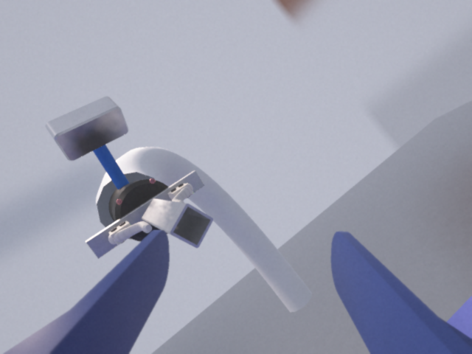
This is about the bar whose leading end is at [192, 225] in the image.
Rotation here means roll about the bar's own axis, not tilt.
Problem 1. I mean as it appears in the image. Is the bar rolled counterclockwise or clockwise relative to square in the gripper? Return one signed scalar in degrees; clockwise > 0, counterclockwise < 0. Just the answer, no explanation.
-26
